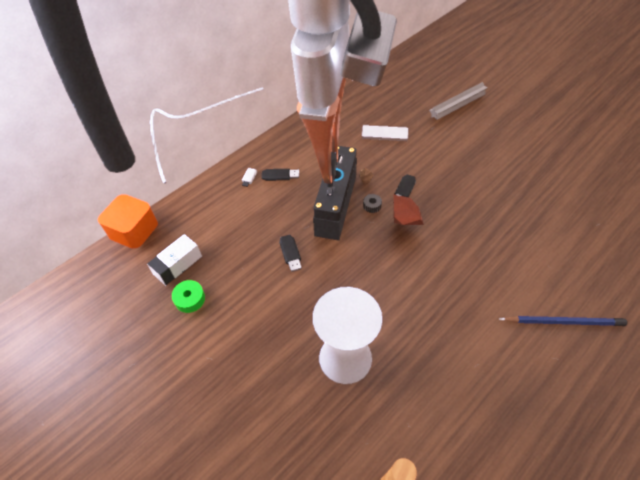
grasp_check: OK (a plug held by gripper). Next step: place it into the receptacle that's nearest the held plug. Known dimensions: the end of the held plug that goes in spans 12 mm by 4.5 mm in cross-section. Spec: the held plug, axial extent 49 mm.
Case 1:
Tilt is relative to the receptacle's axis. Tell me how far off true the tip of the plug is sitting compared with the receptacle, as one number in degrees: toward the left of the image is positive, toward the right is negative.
4°

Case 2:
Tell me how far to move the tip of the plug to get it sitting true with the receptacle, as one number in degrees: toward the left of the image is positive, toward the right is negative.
-4°

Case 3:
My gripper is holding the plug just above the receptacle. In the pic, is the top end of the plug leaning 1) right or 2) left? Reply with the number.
1

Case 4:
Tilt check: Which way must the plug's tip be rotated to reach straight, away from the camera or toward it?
The tip must be rotated 6° away from the camera.

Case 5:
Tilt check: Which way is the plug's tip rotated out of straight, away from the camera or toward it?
The tip is rotated 6° toward the camera.
